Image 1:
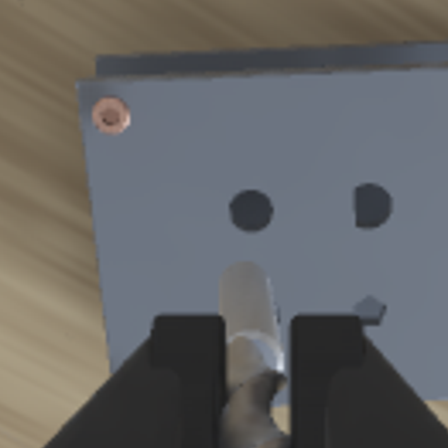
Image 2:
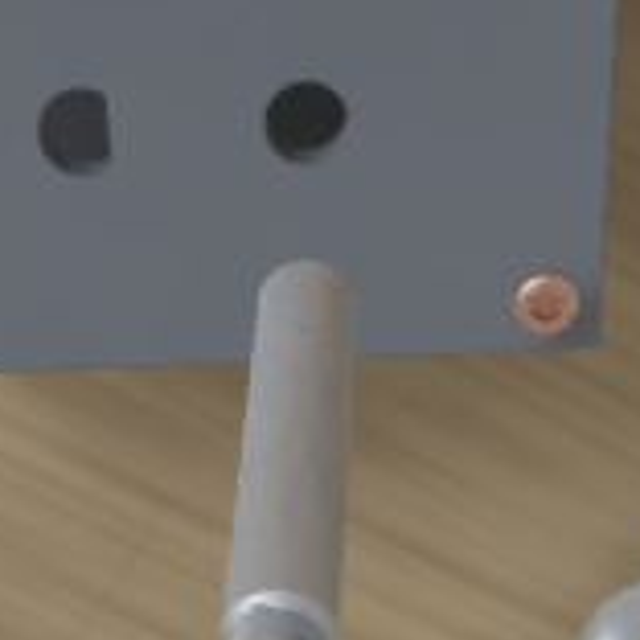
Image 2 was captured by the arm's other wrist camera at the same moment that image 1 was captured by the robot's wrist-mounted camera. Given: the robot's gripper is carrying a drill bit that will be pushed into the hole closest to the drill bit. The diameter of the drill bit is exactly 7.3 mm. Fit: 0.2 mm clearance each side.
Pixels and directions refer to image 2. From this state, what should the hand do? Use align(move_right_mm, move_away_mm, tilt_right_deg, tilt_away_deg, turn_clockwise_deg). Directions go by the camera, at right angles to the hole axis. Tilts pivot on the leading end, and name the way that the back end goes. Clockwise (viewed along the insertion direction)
align(0.0, -0.6, 3, -8, 0)
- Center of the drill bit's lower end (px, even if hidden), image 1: (244, 284)
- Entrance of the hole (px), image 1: (250, 211)
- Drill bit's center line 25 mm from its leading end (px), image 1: (248, 331)
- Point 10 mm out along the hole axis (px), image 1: (249, 229)
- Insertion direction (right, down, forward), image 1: [0.00, -0.43, 0.90]
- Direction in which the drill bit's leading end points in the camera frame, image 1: [-0.05, -0.29, 0.95]
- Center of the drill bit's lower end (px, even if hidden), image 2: (308, 298)
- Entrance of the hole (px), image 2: (306, 123)
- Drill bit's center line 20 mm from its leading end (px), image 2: (295, 459)
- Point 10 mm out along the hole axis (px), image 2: (307, 164)
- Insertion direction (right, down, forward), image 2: [0.00, -0.61, 0.80]
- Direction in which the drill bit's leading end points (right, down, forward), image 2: [0.05, -0.71, 0.70]
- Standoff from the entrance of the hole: 36.5 mm
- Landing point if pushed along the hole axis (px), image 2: (306, 130)
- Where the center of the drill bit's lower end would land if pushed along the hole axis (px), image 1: (250, 208)
